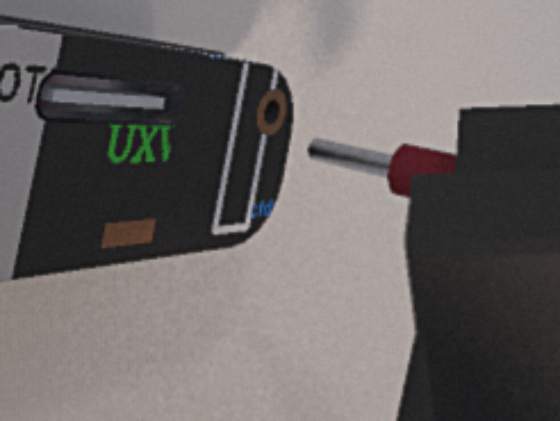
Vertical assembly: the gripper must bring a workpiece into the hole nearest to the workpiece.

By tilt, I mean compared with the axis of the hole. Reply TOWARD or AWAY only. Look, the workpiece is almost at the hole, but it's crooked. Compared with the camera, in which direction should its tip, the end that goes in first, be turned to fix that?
TOWARD
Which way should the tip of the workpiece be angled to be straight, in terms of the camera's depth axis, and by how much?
Toward the camera, 3°
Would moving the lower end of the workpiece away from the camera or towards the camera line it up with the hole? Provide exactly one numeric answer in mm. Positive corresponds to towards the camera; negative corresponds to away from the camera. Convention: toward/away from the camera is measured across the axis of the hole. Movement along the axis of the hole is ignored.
-4.1
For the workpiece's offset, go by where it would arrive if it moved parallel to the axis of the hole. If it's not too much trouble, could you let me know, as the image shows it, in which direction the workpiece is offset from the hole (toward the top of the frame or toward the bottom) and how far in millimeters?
Toward the bottom of the frame, 4.7 mm
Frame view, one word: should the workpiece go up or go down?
up
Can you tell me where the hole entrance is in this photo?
(271, 112)
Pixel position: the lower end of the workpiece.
(312, 148)
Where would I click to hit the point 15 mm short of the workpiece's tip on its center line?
(385, 165)
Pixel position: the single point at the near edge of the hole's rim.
(264, 110)
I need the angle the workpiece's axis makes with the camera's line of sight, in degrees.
54
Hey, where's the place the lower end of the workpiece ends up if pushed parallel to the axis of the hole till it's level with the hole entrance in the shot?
(252, 134)
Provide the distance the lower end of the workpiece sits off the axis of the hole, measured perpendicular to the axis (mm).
6.2
